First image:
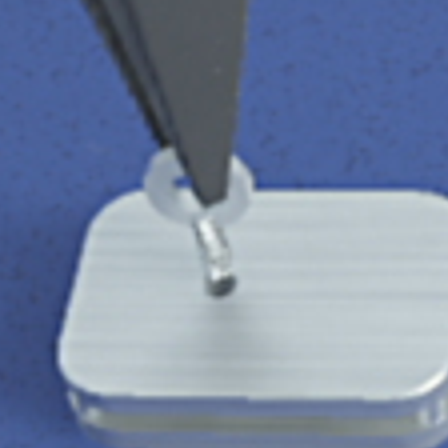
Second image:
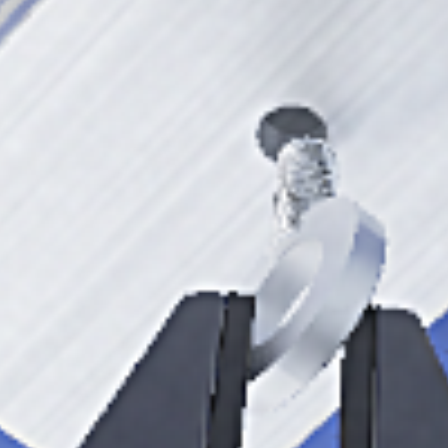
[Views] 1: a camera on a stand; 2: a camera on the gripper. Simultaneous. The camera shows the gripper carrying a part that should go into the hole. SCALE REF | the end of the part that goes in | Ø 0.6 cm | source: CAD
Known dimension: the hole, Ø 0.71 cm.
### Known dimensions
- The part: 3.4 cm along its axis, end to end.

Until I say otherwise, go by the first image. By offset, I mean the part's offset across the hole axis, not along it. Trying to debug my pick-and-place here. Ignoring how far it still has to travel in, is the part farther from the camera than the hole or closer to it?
Farther

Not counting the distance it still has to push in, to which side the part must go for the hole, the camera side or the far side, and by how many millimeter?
To the camera side, 1.9 mm.

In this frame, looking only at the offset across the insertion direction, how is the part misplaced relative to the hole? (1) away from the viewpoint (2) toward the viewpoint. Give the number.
1
